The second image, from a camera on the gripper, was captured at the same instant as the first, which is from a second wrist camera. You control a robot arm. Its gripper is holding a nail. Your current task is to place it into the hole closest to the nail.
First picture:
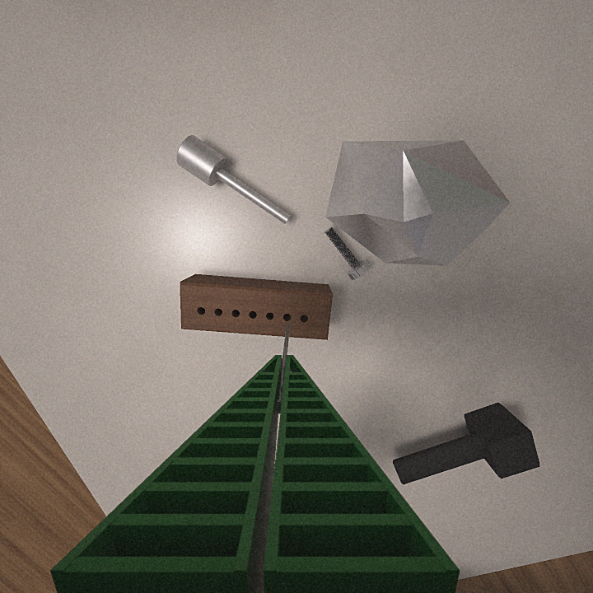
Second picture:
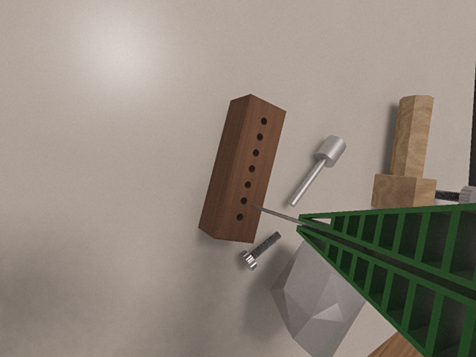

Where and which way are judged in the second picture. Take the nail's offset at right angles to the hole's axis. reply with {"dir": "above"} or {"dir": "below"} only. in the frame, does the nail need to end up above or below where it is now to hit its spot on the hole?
{"dir": "above"}

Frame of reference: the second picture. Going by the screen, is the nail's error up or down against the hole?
The error is down on the screen.
